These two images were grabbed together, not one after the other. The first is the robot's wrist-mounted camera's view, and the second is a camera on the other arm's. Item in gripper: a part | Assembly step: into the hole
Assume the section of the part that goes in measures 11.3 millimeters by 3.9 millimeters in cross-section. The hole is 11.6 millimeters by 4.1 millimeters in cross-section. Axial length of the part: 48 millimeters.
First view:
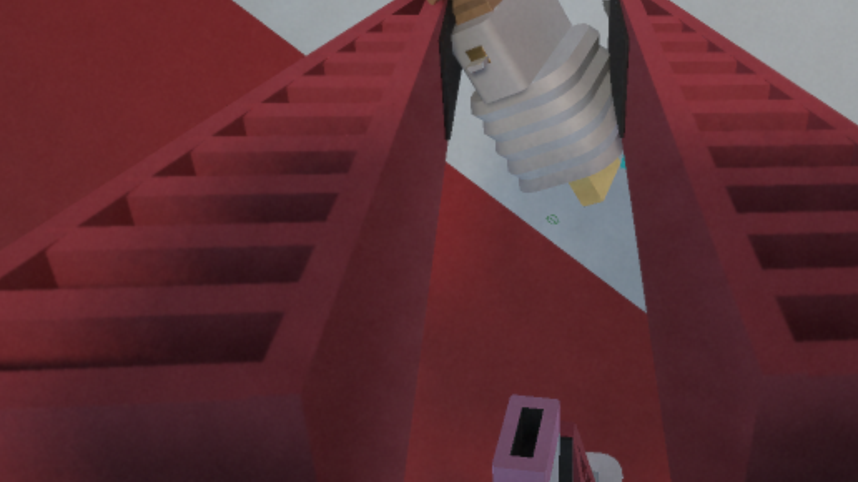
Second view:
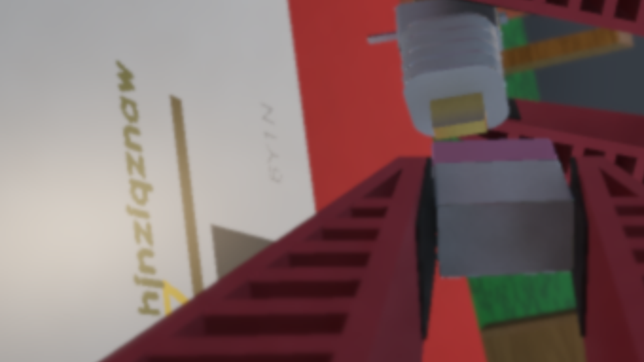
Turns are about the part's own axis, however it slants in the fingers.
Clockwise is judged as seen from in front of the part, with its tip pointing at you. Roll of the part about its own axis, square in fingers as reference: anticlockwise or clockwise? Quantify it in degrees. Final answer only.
23 deg anticlockwise

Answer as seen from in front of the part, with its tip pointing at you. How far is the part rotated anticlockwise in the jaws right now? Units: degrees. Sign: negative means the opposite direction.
23
